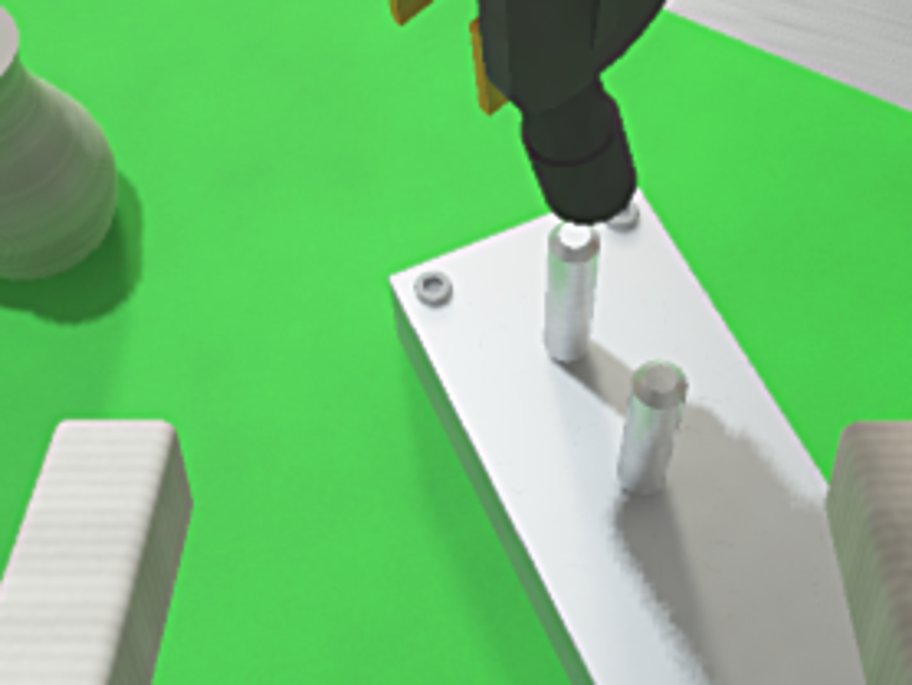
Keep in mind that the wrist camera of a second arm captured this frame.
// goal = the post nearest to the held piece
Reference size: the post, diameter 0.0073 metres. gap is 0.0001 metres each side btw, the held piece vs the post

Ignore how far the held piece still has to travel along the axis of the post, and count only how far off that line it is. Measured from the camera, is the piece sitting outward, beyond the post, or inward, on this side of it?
Inward

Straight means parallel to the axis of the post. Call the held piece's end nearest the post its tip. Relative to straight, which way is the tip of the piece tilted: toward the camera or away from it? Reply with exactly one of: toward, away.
away

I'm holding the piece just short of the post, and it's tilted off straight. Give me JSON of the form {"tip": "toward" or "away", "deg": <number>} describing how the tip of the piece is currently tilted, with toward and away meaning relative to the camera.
{"tip": "away", "deg": 4}

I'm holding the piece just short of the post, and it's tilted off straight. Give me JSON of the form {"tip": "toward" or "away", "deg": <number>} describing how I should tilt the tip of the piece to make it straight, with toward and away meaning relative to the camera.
{"tip": "toward", "deg": 4}

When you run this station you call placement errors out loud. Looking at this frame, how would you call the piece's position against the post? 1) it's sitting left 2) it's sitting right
2

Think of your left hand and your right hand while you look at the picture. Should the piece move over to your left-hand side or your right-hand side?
It should move over to the left-hand side.

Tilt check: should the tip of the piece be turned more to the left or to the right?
left

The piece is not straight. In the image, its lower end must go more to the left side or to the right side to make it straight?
left

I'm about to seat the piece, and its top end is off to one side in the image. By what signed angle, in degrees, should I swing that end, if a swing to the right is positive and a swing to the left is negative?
13°
